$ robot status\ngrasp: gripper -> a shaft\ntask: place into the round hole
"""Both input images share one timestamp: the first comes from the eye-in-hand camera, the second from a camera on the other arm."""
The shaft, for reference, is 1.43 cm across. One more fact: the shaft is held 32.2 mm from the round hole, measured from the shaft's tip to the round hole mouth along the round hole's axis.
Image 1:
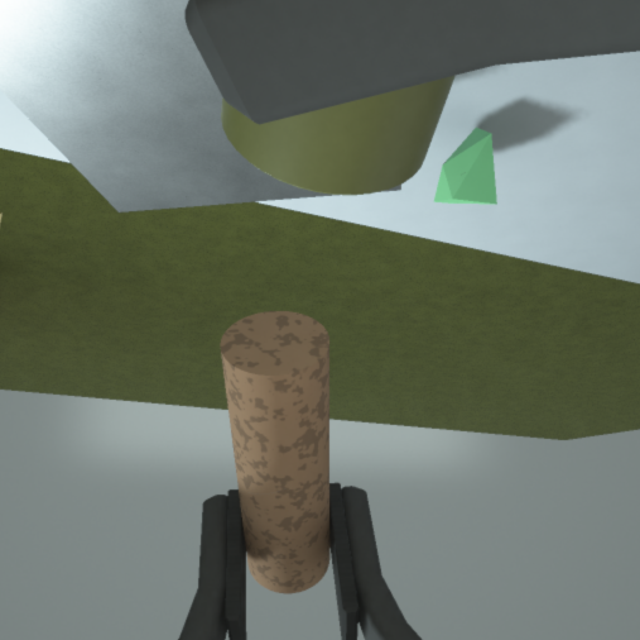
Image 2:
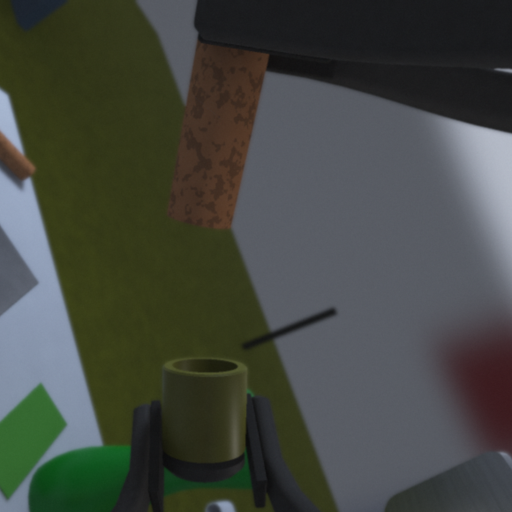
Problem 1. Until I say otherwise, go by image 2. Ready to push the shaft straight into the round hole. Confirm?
No. Swing the shaft's tail end 10° left and 14° to the far side, pivoting on its leading end. Move the shaft 2 mm right. Then push it straight in.
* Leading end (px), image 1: [274, 341]
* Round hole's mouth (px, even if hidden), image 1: [324, 131]
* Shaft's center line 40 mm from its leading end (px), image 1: [287, 534]
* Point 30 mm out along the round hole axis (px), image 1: [277, 341]
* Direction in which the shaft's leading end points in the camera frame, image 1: [-0.04, -0.77, -0.63]
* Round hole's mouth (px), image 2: [204, 365]
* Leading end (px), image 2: [199, 220]
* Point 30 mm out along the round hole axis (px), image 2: [207, 230]
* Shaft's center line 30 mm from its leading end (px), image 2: [228, 70]
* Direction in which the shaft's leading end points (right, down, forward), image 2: [-0.19, 0.92, 0.35]
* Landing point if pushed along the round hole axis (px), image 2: [196, 364]
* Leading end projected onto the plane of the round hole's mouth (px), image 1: [323, 119]

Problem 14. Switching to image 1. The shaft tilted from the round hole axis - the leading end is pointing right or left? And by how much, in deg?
Left, 13°

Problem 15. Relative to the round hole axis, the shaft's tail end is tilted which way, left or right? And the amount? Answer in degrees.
Right, 13°
